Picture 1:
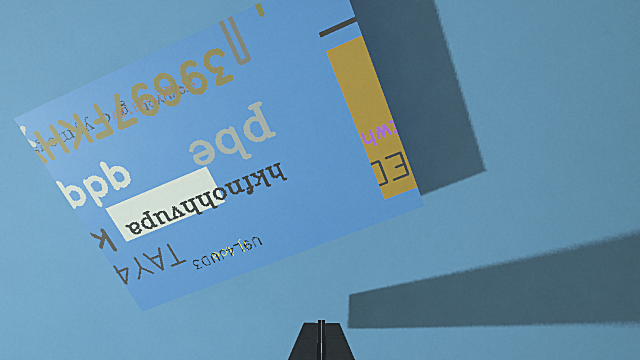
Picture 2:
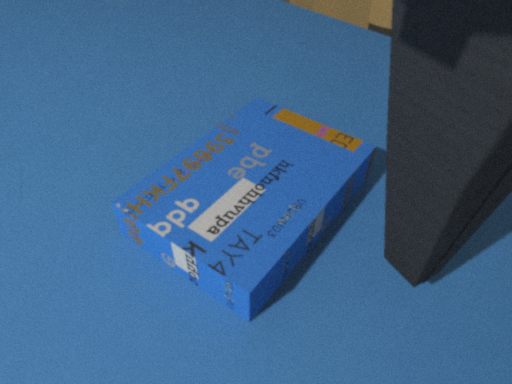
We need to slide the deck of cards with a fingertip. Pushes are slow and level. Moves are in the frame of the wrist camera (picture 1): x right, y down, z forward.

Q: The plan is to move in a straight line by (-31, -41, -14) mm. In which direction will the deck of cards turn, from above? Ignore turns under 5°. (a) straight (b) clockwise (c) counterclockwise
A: b
